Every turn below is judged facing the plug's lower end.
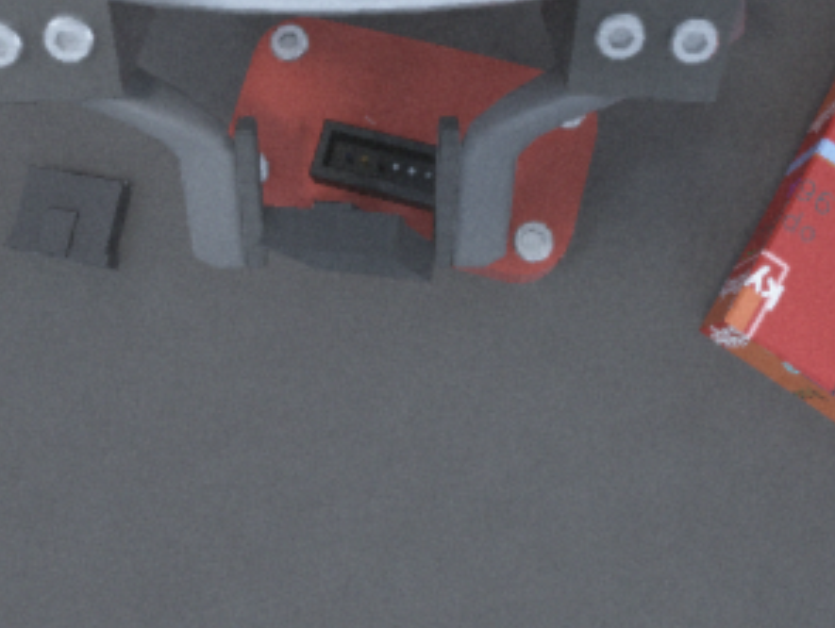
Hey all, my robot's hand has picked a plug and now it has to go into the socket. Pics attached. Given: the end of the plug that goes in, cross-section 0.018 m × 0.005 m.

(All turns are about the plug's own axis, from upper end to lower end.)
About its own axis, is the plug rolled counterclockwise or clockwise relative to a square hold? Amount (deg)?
Counterclockwise, 12°
